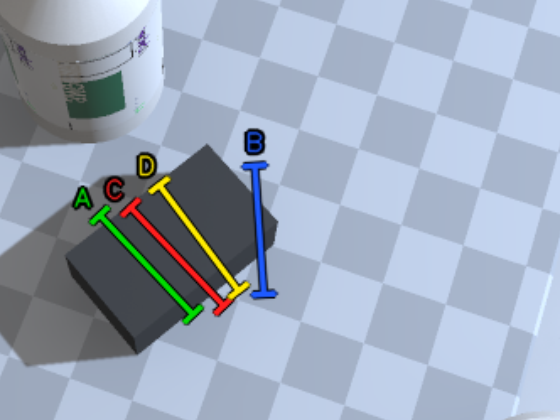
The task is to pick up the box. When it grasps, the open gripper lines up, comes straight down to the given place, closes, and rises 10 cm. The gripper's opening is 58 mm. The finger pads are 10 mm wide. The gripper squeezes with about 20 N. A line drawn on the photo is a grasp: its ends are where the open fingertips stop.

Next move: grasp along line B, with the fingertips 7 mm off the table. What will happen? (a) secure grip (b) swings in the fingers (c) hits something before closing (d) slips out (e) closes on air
d
